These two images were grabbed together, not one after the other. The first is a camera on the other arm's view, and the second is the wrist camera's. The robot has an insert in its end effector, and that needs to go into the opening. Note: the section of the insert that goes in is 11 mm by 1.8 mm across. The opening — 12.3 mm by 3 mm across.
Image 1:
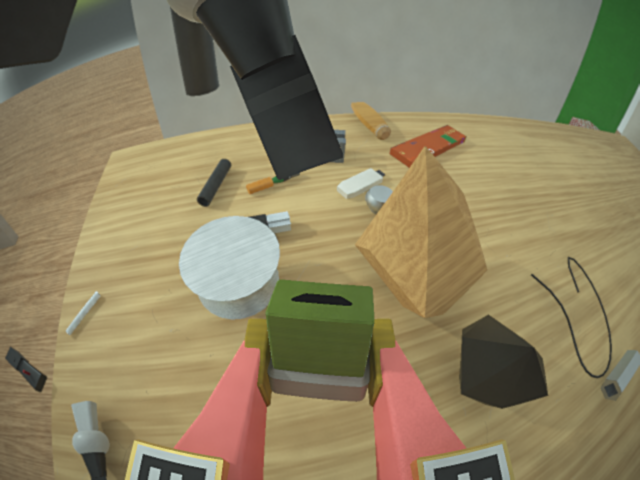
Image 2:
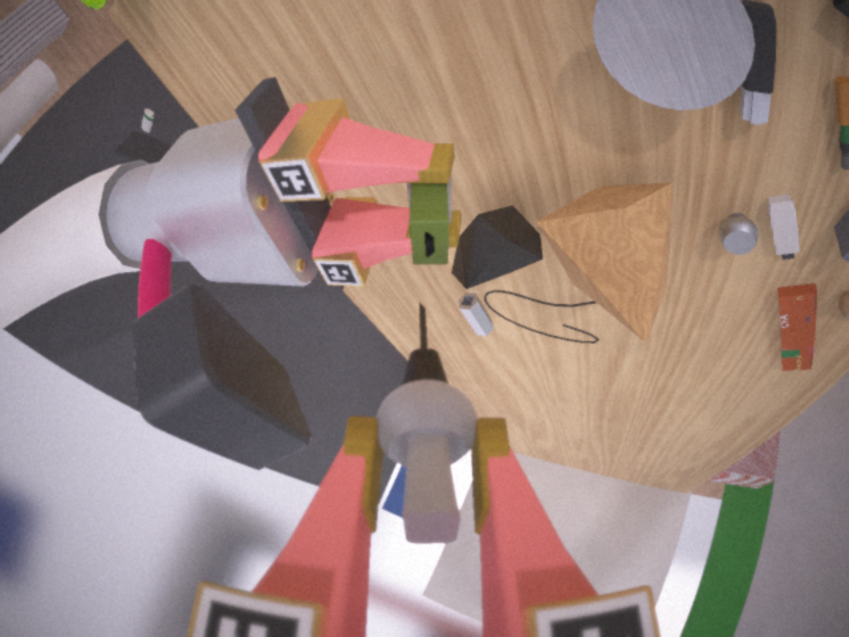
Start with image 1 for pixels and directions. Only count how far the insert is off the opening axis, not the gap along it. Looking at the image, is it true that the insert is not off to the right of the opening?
Yes
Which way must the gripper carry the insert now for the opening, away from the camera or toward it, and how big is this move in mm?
Away from the camera, 1.5 mm.
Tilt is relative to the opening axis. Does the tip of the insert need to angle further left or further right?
Further left
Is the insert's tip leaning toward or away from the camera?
It's leaning toward the camera.
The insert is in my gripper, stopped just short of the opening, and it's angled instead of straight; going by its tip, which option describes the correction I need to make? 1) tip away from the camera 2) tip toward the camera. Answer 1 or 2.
1
